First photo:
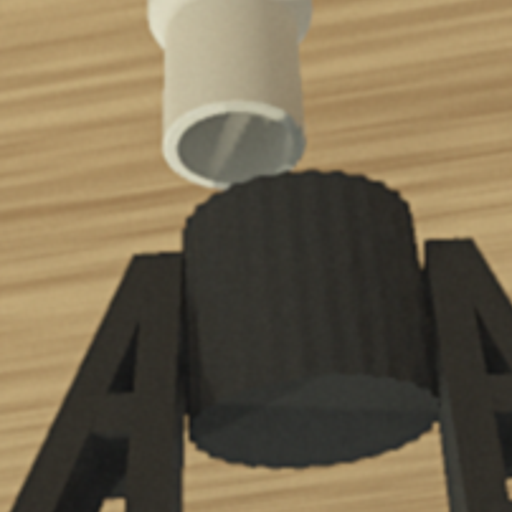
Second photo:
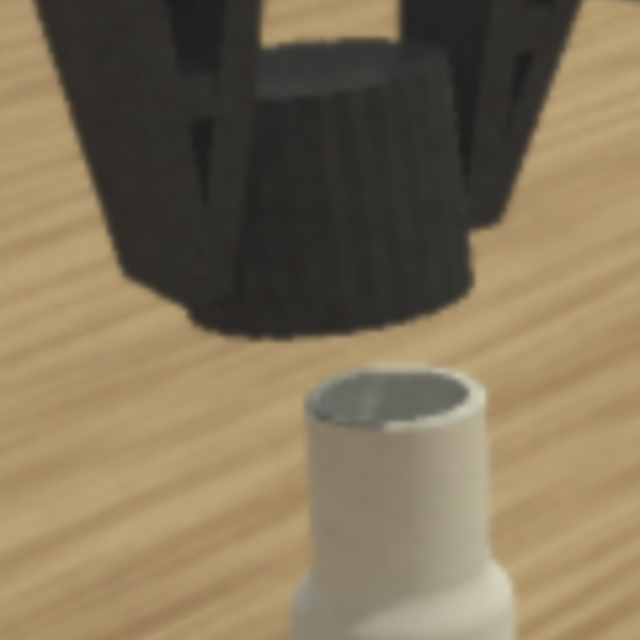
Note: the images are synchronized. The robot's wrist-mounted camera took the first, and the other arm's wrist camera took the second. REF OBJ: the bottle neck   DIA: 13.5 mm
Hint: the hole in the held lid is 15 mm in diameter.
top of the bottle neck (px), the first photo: (235, 148)
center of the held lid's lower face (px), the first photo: (297, 228)
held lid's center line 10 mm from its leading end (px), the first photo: (307, 335)
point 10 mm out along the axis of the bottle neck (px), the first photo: (238, 239)
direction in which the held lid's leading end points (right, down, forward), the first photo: [-0.09, -0.76, 0.64]
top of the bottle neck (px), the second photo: (395, 395)
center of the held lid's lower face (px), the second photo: (332, 298)
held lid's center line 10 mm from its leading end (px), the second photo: (315, 168)
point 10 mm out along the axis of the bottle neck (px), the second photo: (391, 272)
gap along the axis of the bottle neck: 9 mm
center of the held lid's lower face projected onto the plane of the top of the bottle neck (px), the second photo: (337, 412)
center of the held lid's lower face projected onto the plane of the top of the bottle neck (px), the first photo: (291, 146)
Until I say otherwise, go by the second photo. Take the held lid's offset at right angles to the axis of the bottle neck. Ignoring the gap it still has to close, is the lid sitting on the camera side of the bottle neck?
Yes
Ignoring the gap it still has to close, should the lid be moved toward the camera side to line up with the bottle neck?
No
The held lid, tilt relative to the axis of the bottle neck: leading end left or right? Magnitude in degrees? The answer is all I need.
5° right
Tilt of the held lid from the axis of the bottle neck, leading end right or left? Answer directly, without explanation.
right
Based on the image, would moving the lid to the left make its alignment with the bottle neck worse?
Yes
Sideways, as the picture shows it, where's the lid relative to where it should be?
Too far left
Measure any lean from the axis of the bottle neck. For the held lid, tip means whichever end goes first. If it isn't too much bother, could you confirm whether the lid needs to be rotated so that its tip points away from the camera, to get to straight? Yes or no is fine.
Yes
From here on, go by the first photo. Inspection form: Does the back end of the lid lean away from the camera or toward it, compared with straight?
The back end leans 6° away from the camera.
